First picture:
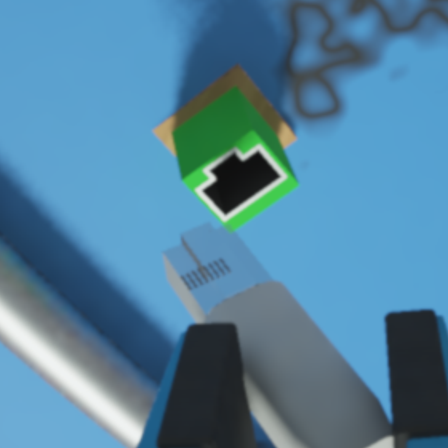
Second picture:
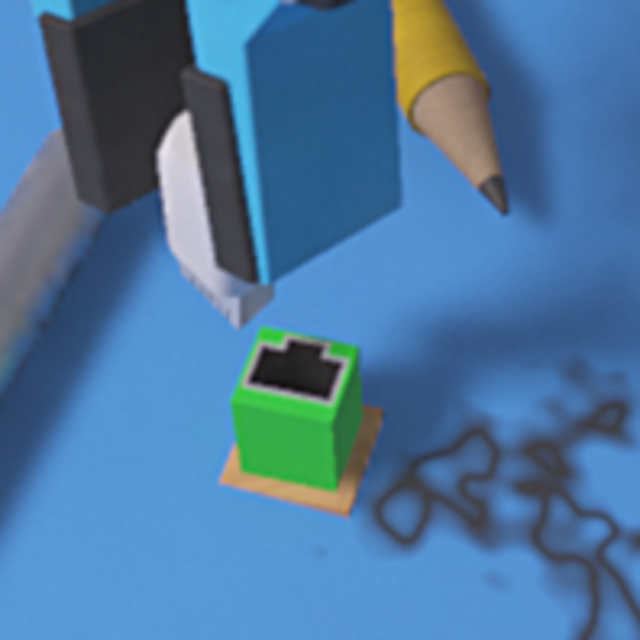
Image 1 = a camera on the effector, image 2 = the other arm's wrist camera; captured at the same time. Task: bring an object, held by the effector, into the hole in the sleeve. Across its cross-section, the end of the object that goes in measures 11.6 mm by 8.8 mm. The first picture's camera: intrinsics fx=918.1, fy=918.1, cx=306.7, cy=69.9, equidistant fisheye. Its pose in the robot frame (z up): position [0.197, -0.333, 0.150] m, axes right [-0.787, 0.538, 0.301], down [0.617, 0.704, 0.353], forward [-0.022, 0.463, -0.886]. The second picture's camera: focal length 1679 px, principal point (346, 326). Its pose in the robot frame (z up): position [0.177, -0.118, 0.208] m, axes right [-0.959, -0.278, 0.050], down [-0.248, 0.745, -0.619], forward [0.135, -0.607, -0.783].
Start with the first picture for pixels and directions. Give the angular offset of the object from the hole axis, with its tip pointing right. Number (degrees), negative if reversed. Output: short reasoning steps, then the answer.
Tip at (197, 251)
30 mm back along its center line: (298, 385)
If it were straight, that would be at (227, 381)
The difference has a component of 66.2 px right
At about 7.49 px/mm, that's 66.2 / 7.49 = 8.8 mm
Its tail end leans asin(8.8 / 30) = 17° that way, so its tip points left
Answer: -17

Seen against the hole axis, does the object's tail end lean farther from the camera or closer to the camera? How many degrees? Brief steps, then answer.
If it were straight, the object would be seen about 36° from end-on
It's seen about 50° from end-on
Its tail end leans 50 - 36 = 14° farther from the camera, so its tip points closer to the camera
Answer: 14 degrees farther

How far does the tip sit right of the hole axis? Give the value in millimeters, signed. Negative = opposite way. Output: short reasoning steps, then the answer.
Tip at (197, 251), hole at (241, 183)
Gap along the axis ≈ 13.1 mm
Pushed straight in, it lands at (187, 206)
Its miss has a component of 58.3 px left
Scale that way ≈ 5.93 px/mm
Offset = 58.3 / 5.93 = 9.8 mm
Answer: -9.8

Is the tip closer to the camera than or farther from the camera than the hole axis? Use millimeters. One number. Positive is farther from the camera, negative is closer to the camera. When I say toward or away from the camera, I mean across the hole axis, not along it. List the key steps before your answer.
The first picture: tip at (197, 251), hole at (241, 183)
The second picture: tip at (227, 286), hole at (295, 373)
Let g be the gap along the axis, d the offset away from the first picture's camera, and s the offset to the right in the first picture
s ≈ -9.8 mm
In the first picture it looks 8.0 mm out along the axis: 0.54 g + 0.84 d + 0.05 s = 8.0
In the second picture it looks 12.7 mm out along the axis: 0.62 g - 0.55 d - 0.56 s = 12.7
Solving: g = 13.1 mm, d = 1.7 mm
Answer: 1.7

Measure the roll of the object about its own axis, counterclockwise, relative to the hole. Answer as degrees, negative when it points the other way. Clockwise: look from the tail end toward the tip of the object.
-29
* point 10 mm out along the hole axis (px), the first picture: (252, 215)
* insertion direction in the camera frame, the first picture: [-0.23, -0.41, 0.88]
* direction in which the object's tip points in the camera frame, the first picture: [-0.53, -0.49, 0.69]
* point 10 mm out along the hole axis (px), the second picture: (290, 327)
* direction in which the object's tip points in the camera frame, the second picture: [-0.06, 0.33, 0.94]
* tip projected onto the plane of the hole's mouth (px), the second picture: (236, 346)
